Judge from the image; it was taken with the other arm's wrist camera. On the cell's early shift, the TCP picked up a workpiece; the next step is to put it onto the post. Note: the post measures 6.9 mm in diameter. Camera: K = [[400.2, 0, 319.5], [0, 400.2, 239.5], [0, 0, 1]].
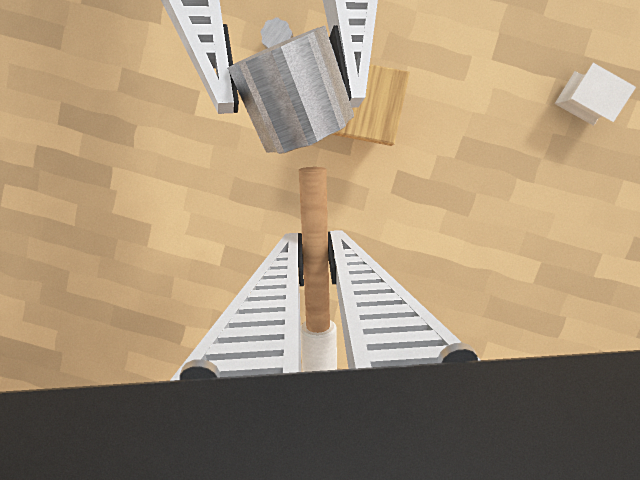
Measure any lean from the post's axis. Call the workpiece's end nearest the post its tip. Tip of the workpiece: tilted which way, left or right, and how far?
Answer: 19° to the right
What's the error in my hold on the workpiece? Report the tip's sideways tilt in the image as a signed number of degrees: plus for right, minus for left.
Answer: 19°
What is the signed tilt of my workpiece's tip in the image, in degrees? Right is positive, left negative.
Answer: 19°
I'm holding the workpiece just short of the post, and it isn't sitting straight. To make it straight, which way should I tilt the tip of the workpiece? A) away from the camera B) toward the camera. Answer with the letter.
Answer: B
